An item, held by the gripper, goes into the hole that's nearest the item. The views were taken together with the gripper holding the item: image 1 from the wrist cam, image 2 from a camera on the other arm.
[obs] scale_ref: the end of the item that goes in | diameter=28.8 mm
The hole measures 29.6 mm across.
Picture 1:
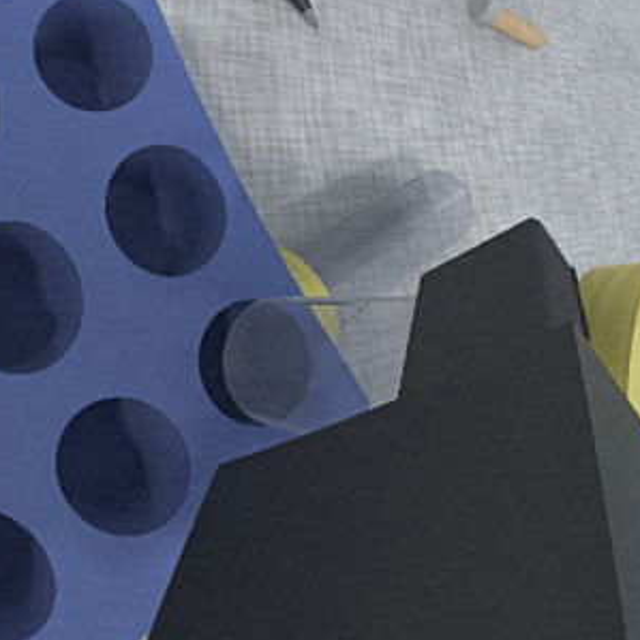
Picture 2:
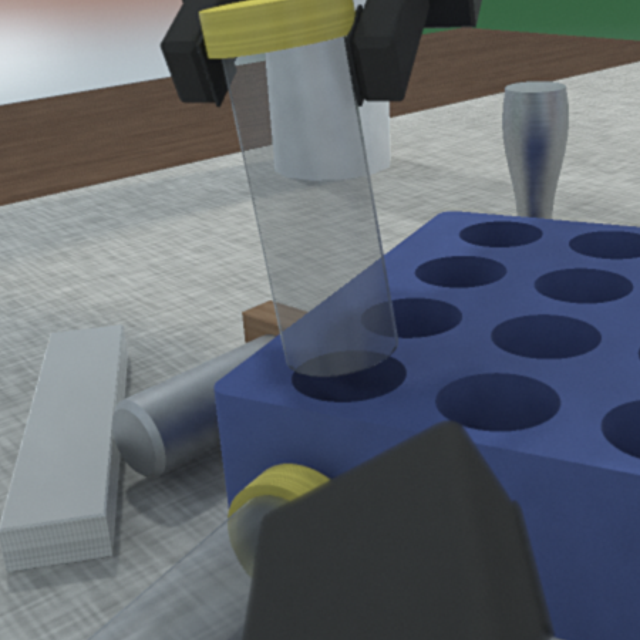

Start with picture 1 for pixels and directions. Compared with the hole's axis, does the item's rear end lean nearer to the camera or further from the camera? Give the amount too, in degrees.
Further, 5 degrees

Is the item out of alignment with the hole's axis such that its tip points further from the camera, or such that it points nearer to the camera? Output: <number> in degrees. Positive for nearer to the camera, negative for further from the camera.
5

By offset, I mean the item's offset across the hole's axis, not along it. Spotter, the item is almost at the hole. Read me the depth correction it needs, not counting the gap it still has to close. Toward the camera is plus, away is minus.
+2 mm

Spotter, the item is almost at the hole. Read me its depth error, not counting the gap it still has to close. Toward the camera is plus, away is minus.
-2 mm
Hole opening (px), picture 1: [257, 362]
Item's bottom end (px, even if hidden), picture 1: [277, 360]
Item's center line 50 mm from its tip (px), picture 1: [452, 381]
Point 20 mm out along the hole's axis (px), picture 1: [302, 363]
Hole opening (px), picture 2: [349, 375]
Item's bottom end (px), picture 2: [342, 354]
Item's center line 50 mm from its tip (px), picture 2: [306, 161]
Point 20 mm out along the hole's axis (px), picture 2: [344, 302]
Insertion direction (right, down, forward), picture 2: [0.06, 0.93, 0.36]
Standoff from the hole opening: 7 mm
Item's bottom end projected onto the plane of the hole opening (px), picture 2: [344, 377]
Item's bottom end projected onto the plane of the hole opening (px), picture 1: [263, 360]

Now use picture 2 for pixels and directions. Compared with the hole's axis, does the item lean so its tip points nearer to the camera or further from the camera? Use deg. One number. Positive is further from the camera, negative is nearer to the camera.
-2

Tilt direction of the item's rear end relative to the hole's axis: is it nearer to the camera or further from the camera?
Further
